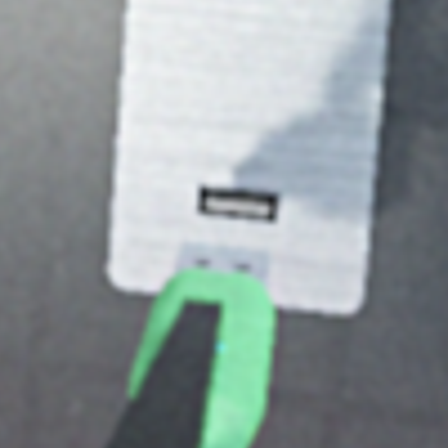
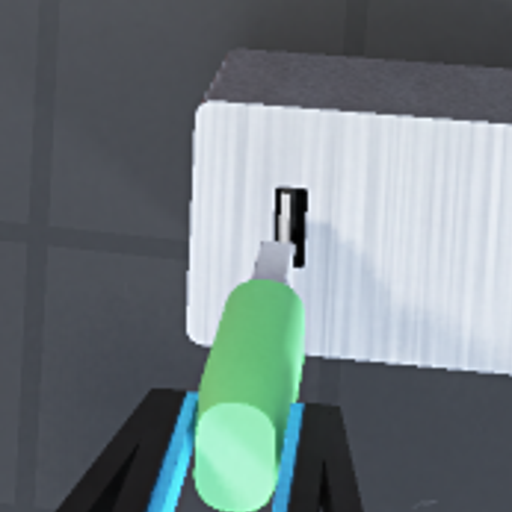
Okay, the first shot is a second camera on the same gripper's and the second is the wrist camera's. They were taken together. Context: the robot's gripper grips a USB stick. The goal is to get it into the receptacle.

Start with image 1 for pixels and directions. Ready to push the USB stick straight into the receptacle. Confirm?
Yes. It's lined up and straight, so slide it straight in.
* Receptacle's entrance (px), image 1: [237, 203]
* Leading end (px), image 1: [225, 260]
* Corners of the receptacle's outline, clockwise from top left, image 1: [197, 183], [280, 192], [277, 224], [195, 215]
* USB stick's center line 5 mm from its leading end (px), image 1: [221, 279]
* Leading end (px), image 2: [275, 284]
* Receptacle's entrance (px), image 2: [289, 227]
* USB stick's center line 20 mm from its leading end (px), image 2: [255, 370]
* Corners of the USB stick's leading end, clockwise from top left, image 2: [260, 239], [294, 242], [290, 328], [256, 325]
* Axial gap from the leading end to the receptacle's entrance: 16.7 mm
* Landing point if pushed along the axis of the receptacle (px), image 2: [289, 227]
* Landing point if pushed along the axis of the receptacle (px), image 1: [237, 204]
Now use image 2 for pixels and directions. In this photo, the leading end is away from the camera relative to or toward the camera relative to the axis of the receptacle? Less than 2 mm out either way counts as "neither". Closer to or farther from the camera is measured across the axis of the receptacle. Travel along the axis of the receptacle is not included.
neither
